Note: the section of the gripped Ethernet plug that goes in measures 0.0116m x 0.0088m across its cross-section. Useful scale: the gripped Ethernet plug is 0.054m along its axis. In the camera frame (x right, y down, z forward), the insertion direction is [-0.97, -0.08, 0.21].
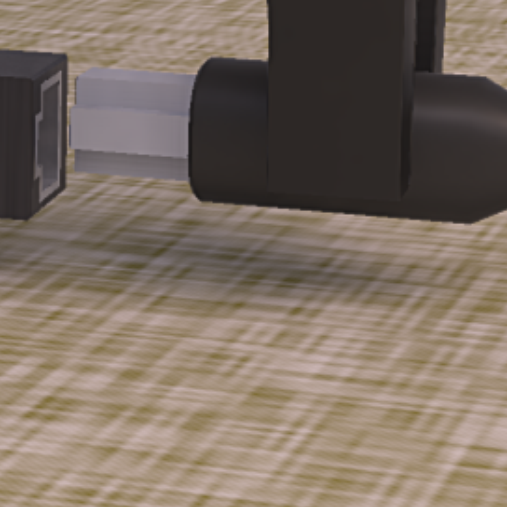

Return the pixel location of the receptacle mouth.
(50,136)
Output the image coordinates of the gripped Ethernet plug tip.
(82,119)
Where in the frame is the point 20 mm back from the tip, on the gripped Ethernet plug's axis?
(243,131)
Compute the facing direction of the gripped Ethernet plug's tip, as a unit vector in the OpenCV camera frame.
[-0.97, -0.09, 0.25]
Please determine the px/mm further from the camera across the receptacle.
2.1
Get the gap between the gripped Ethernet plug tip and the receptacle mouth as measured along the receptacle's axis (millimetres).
3
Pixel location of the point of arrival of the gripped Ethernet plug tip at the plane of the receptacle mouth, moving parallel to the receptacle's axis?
(60,117)
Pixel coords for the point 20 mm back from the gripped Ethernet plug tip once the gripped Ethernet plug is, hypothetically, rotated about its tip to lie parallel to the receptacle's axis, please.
(244,130)
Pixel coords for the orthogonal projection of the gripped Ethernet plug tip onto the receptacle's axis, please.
(71,137)
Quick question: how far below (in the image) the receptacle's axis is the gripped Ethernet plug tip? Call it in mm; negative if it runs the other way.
-2
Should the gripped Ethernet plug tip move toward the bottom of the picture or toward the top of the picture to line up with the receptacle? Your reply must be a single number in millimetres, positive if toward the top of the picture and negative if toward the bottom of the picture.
-2
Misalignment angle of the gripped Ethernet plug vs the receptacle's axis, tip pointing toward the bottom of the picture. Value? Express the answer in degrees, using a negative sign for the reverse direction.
0
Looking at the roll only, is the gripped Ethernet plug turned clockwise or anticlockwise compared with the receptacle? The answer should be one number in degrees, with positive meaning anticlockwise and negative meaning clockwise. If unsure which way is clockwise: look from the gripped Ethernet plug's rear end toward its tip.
0
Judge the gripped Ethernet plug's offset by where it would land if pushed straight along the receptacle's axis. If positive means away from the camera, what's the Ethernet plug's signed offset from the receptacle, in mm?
+4 mm
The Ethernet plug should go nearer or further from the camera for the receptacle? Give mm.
Nearer, 4 mm.
